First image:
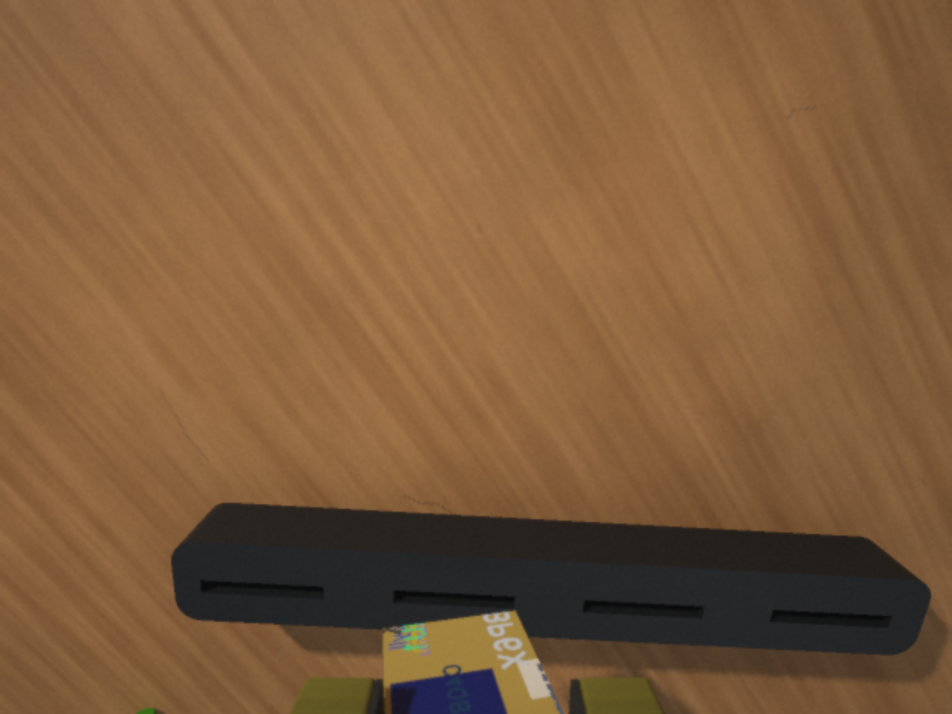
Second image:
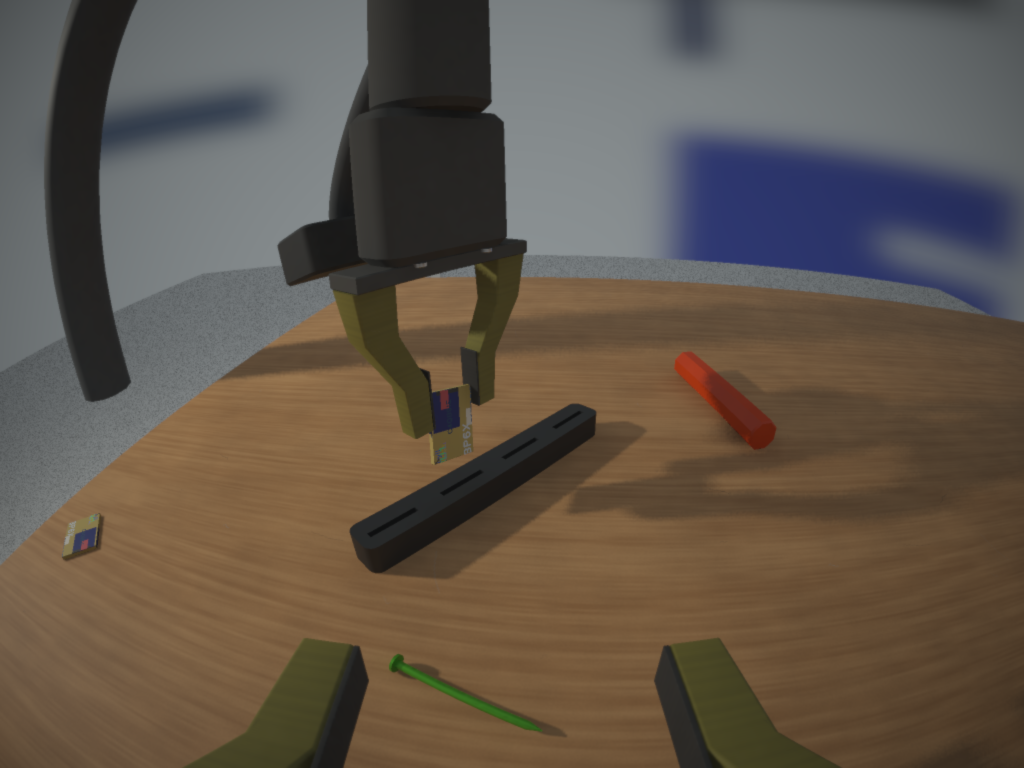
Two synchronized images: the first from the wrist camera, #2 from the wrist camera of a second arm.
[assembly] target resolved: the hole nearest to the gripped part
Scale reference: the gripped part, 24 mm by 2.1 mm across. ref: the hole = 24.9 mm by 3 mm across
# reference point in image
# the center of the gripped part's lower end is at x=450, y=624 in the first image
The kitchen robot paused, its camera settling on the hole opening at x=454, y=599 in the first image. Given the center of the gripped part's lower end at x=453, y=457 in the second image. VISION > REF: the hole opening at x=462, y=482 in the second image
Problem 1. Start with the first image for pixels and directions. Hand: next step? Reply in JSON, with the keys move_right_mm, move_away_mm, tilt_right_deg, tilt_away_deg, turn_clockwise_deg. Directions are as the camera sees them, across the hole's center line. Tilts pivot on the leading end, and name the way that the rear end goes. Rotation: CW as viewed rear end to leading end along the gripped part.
{"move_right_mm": 0.4, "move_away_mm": 4.7, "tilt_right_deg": -11, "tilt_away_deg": 11, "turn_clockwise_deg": 3}
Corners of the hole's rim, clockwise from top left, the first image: x=393, y=590, x=515, y=596, x=514, y=608, x=393, y=602
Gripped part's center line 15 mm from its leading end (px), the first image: x=465, y=684
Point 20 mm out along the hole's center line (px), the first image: x=449, y=686
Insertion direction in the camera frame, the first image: [0.00, -0.26, 0.97]
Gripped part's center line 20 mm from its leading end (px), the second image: x=450, y=414
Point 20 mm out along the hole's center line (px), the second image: x=458, y=445
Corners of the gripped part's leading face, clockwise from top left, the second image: x=431, y=464, x=470, y=450, x=473, y=451, x=434, y=465
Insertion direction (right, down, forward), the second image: [0.03, 0.90, 0.43]
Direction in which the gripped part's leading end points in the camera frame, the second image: [0.03, 0.98, 0.18]
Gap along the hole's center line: 11.7 mm
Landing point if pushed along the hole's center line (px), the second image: x=455, y=478
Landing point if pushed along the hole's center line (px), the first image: x=453, y=580
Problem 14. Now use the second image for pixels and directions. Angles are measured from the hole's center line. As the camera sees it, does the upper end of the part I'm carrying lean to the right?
Yes
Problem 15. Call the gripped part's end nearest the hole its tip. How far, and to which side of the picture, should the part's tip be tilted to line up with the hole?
2° to the right
